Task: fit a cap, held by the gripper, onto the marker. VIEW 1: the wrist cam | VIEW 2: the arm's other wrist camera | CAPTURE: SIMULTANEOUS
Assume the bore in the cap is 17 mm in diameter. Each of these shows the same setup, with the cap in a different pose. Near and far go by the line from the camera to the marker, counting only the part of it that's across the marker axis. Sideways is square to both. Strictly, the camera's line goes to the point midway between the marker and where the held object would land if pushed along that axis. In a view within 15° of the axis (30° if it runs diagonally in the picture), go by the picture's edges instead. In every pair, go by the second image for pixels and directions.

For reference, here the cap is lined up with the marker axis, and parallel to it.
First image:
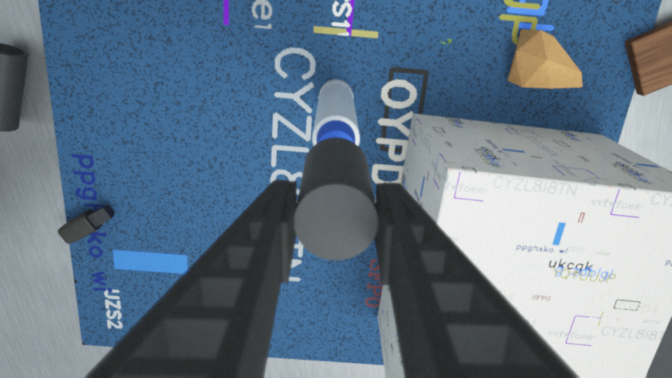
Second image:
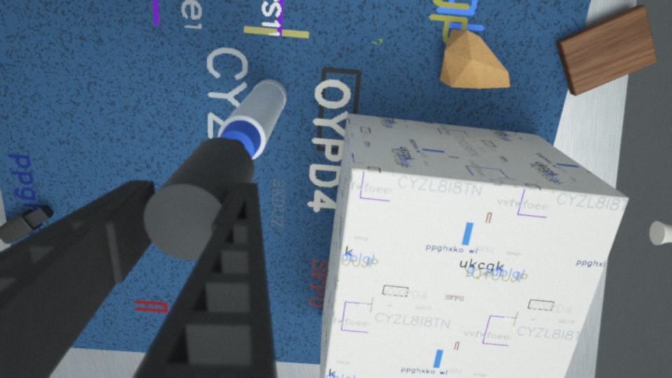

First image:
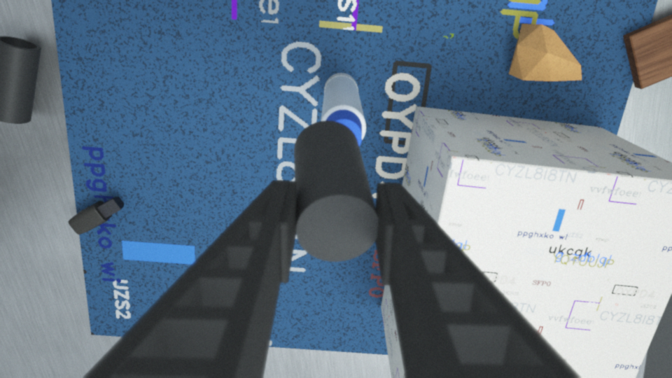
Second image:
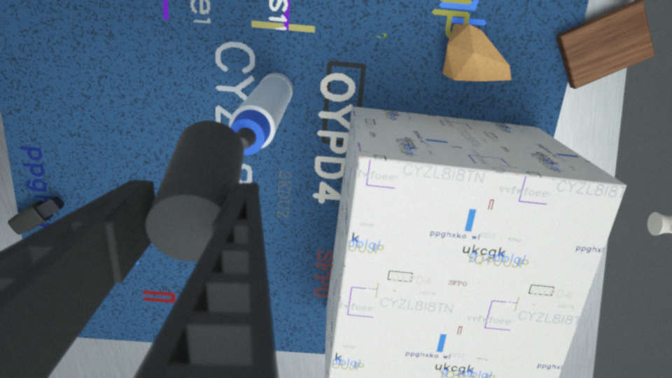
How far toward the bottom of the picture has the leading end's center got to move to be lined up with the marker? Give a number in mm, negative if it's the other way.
4.0
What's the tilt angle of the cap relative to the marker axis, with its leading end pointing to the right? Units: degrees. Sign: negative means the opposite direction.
-5
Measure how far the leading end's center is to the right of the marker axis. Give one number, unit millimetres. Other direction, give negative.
-5.9
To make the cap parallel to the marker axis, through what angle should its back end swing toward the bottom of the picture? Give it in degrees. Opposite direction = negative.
-11
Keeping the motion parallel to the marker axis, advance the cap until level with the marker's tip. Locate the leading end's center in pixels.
(224, 133)

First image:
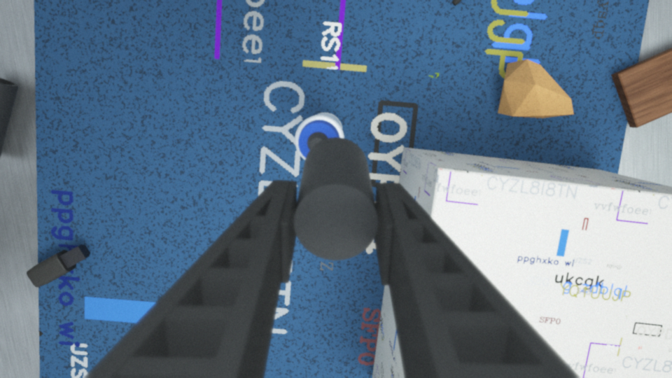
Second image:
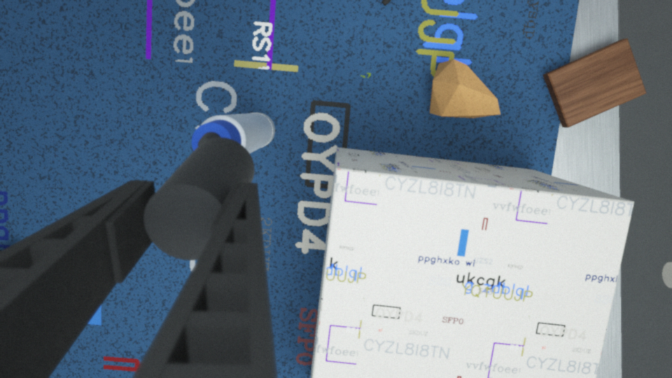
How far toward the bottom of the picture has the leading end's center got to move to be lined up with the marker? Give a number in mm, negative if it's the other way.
-7.3
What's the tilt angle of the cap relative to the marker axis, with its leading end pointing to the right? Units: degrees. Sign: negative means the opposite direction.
0
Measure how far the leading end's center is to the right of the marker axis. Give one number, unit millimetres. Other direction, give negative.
6.2
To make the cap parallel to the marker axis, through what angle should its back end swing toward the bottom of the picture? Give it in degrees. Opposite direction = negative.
-12
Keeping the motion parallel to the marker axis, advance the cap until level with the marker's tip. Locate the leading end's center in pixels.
(224, 166)

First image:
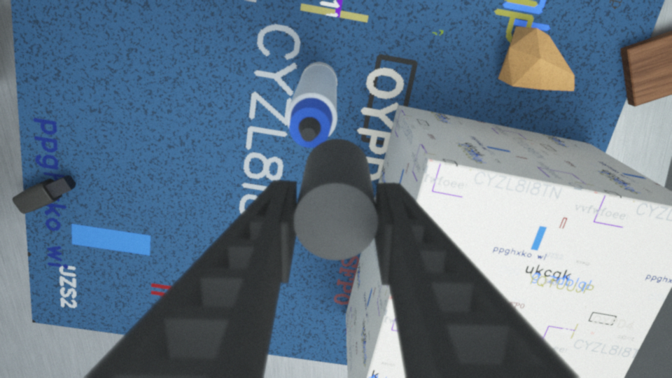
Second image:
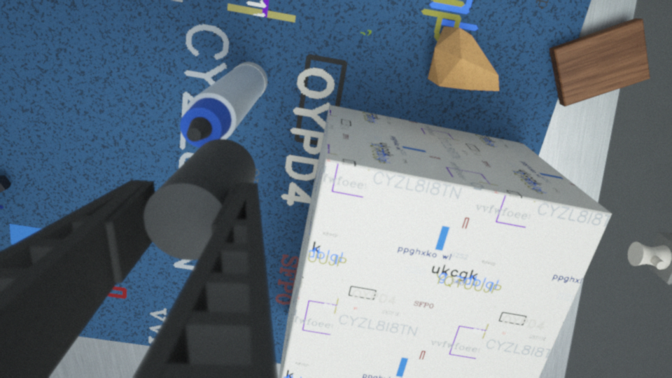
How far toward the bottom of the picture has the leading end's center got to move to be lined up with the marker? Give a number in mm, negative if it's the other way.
-11.1
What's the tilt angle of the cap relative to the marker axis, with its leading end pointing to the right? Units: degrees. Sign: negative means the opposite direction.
1
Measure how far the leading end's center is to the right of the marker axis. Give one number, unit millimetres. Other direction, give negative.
9.3
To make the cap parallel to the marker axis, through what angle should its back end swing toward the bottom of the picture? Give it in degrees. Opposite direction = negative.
1
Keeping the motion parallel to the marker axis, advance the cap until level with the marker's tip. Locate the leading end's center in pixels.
(225, 167)

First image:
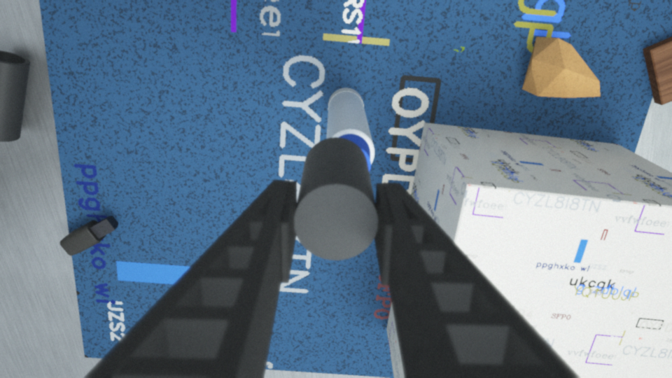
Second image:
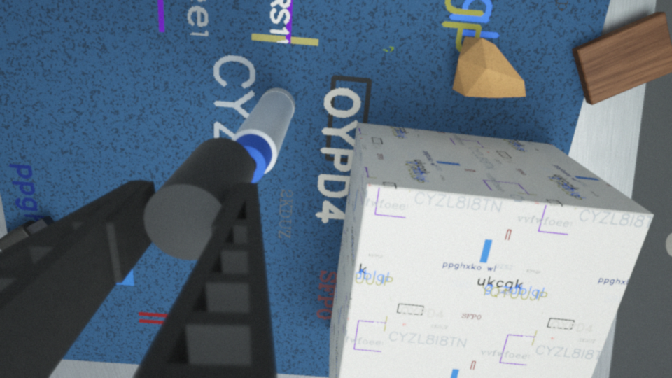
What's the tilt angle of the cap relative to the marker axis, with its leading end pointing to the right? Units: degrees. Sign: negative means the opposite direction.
0
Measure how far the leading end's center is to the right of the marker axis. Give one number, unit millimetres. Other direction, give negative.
-6.1
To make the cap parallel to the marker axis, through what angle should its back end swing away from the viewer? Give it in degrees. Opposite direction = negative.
0
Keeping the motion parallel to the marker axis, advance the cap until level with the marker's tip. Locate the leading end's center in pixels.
(224, 165)

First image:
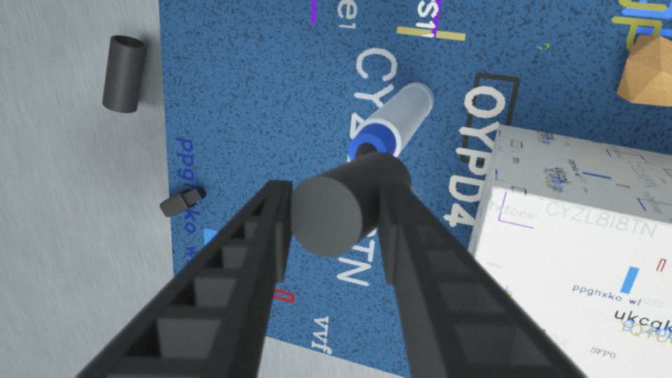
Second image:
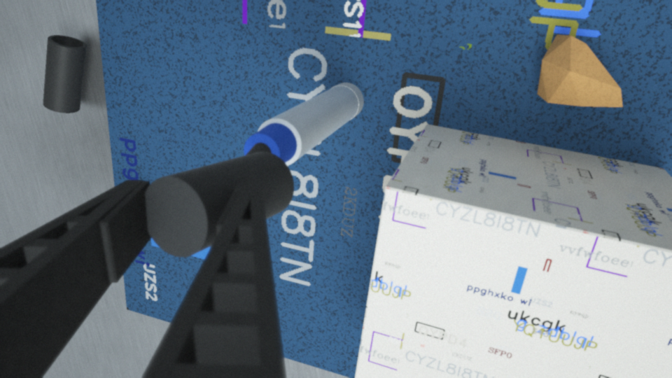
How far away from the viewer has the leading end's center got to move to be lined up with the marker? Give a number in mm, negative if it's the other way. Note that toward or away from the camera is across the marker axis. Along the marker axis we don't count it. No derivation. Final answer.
3.8
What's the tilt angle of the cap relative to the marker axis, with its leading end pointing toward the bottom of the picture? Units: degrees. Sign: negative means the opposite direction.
10
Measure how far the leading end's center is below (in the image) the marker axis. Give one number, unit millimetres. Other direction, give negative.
9.2
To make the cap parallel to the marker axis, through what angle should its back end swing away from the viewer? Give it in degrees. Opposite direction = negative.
-1
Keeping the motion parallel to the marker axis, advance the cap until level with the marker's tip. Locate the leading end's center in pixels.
(273, 177)
